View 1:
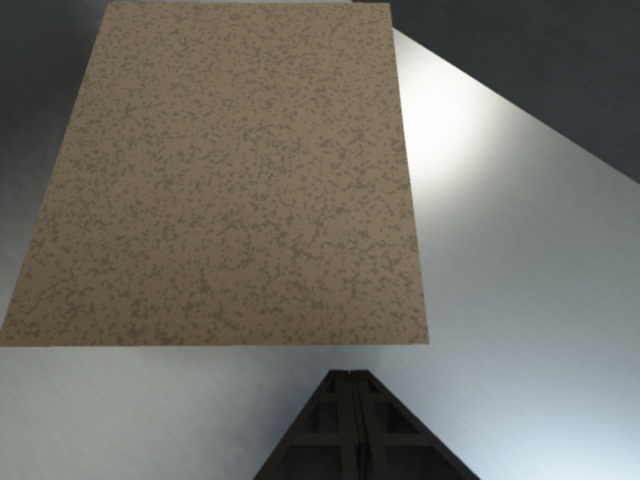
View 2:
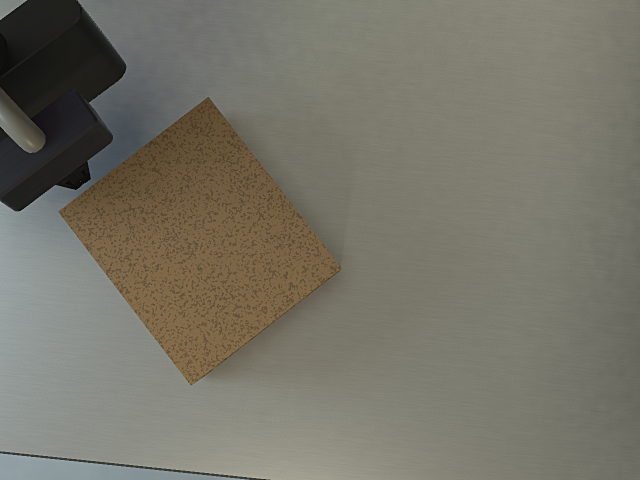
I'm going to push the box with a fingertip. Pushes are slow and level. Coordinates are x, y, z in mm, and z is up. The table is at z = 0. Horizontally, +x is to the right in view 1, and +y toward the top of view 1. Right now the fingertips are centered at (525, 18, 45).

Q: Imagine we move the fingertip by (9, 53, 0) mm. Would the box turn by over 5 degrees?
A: Yes
